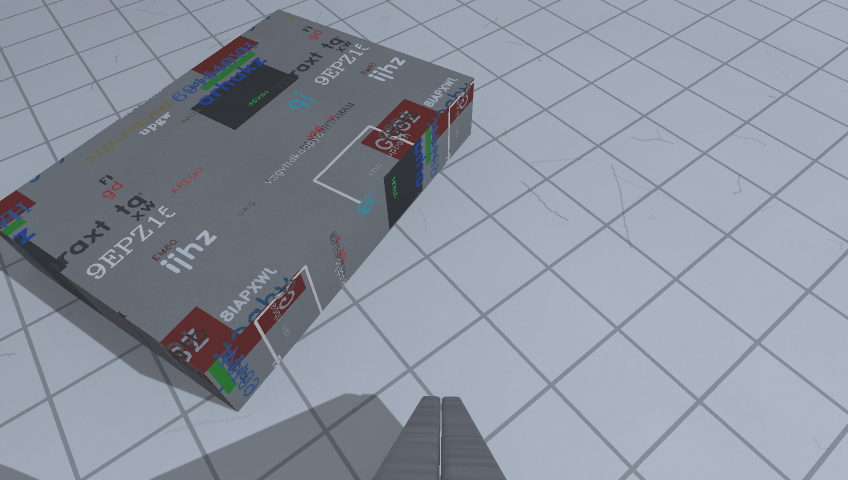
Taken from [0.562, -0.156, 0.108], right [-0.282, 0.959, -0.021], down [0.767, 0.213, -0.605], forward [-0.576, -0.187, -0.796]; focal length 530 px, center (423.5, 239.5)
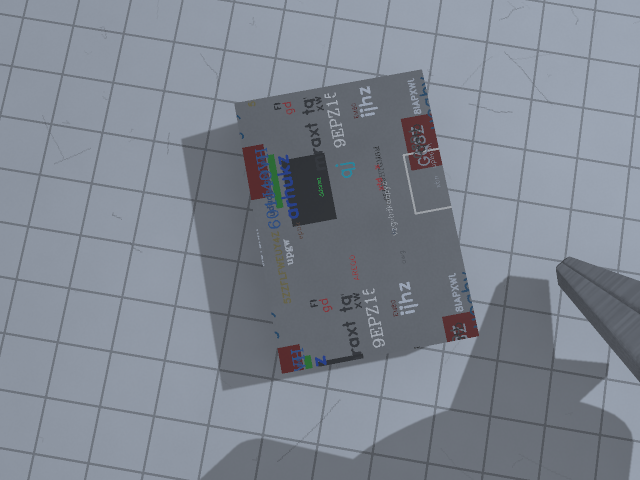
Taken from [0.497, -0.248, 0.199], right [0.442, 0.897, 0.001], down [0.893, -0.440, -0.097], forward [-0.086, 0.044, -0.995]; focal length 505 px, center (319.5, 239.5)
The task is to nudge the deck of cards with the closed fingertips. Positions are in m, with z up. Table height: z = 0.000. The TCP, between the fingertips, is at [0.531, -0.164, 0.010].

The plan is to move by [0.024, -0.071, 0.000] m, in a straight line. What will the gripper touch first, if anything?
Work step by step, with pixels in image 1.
Path of the gripper's tip: [440, 425] to [29, 443]
Height above the table: 0.010 m to 0.010 m
Nothing is in the way.
Answer: Nothing

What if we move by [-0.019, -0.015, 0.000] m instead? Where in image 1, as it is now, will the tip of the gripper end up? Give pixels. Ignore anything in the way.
[395, 317]

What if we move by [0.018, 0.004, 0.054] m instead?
[430, 434]
